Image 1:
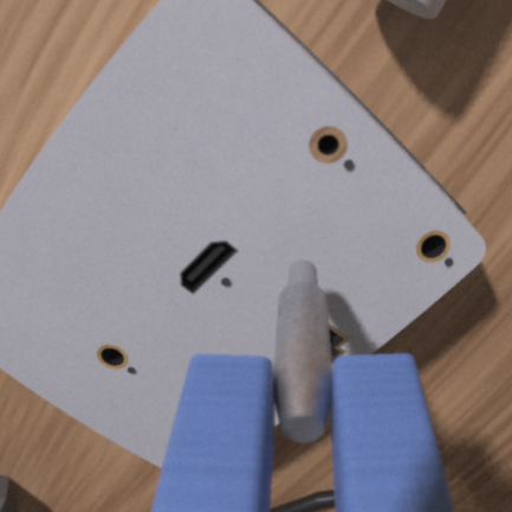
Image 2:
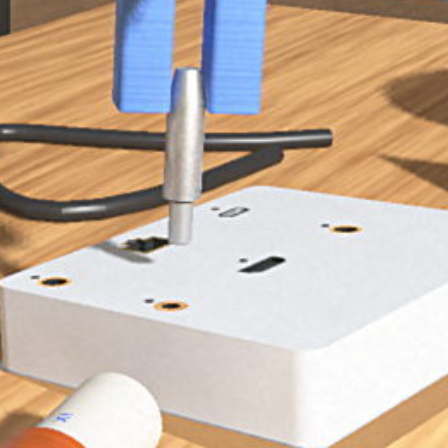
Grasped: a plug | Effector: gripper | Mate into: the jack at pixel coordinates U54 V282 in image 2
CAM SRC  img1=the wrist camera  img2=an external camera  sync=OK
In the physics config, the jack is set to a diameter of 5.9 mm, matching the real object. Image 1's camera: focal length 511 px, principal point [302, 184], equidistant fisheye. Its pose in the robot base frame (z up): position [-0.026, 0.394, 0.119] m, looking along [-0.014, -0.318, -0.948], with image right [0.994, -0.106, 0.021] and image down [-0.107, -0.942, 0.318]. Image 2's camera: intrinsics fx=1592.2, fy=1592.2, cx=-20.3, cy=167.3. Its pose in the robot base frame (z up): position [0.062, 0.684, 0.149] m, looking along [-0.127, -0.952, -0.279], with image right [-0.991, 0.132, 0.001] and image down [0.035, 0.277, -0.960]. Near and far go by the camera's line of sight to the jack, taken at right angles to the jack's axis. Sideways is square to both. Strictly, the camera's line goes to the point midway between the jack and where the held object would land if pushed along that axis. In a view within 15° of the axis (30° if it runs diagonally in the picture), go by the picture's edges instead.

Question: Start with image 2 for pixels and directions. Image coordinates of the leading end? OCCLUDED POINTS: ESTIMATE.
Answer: [179, 243]
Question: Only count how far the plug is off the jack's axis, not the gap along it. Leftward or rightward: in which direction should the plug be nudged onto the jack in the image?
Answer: Leftward
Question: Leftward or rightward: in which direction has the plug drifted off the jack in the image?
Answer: Rightward
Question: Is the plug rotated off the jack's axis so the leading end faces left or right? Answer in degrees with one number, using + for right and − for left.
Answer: -5
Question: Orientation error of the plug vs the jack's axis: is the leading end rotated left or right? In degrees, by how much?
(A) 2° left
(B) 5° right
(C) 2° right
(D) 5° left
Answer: D
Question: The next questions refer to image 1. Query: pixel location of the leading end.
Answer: [302, 269]
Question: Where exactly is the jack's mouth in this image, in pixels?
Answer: [433, 246]
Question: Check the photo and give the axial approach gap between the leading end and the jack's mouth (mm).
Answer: 7.4 mm
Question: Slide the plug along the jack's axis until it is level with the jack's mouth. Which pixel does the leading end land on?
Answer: [299, 251]
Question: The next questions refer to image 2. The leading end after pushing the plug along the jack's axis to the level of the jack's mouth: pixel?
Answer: [180, 274]
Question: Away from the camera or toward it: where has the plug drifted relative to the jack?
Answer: Away from it
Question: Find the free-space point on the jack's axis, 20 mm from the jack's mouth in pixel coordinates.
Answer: [49, 197]
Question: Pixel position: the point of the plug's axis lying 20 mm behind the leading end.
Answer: [183, 158]
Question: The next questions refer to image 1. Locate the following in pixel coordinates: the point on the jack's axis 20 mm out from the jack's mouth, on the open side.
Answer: [465, 298]
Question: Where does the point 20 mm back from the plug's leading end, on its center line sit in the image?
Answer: [302, 333]
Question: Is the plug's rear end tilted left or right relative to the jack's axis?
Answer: Left
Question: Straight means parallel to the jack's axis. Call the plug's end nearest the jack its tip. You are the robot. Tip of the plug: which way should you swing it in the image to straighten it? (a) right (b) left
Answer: b
